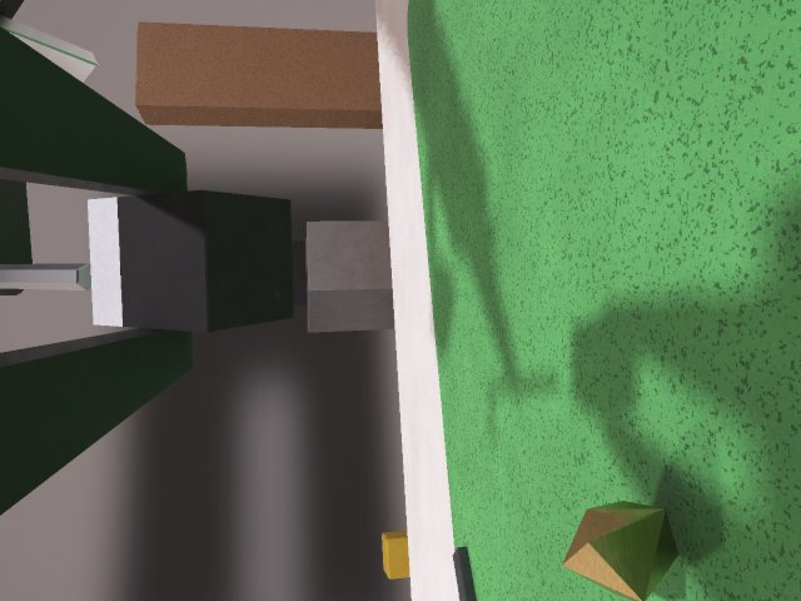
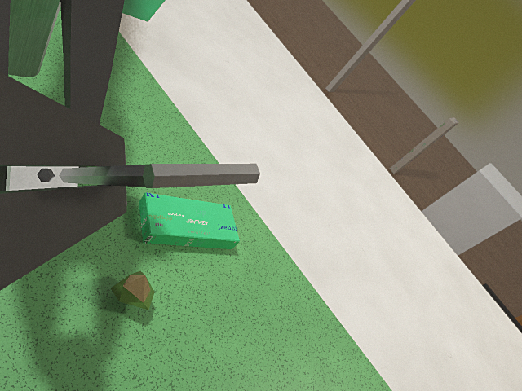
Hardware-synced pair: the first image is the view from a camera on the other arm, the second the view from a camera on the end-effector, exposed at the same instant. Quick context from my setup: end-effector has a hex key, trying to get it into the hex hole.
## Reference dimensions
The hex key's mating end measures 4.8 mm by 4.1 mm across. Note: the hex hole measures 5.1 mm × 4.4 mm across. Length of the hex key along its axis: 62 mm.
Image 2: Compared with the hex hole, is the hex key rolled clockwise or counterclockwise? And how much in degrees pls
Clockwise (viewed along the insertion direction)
counterclockwise, 5 deg
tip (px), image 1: (88, 277)
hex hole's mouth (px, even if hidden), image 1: (141, 261)
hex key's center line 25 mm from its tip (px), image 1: (6, 276)
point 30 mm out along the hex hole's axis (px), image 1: (33, 262)
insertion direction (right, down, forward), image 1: [0.88, 0.02, -0.47]
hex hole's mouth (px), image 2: (46, 175)
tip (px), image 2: (67, 175)
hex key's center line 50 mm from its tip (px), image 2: (139, 175)
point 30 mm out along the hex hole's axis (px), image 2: (73, 175)
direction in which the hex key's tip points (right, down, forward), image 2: [-0.66, -0.03, 0.76]
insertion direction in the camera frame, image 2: [-0.66, -0.03, 0.76]
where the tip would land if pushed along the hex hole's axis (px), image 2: (55, 175)
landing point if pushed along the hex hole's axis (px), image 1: (141, 277)
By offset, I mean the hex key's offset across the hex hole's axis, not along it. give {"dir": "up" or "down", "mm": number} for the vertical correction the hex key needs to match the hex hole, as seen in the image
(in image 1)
{"dir": "up", "mm": 2.7}
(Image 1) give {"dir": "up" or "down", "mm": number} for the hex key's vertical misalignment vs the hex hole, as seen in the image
{"dir": "down", "mm": 2.7}
